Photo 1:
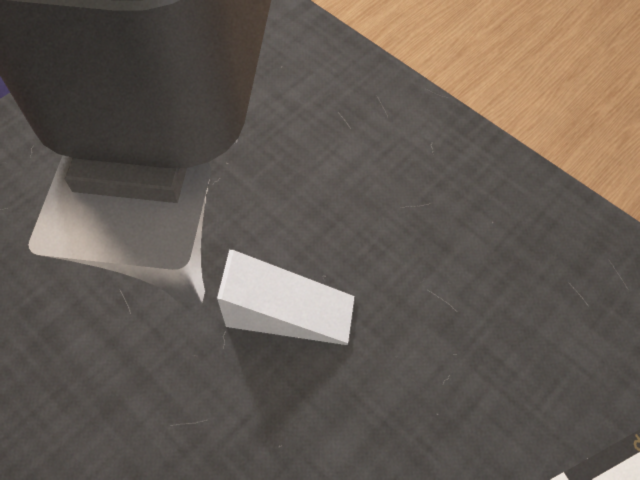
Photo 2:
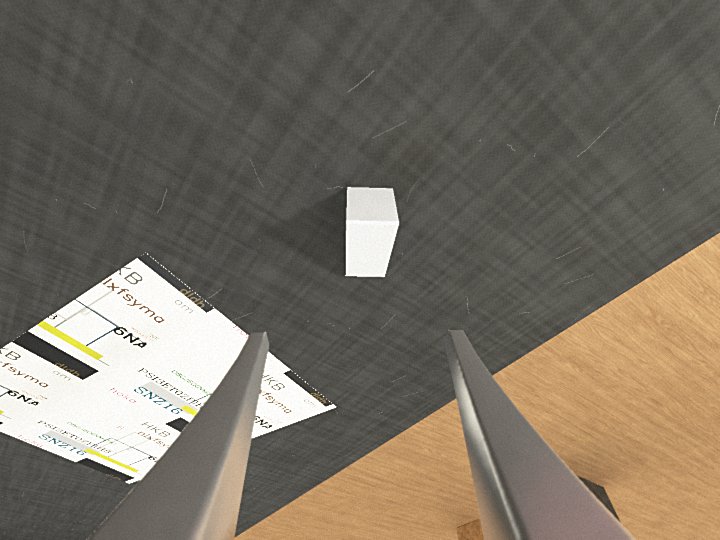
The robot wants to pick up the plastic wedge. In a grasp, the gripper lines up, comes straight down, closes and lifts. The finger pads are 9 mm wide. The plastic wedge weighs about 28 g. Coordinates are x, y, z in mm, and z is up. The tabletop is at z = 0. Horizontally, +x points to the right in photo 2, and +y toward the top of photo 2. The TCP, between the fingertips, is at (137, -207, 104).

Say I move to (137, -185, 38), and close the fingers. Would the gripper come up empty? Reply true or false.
true

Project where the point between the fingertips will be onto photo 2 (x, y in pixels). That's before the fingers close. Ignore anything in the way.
(356, 191)
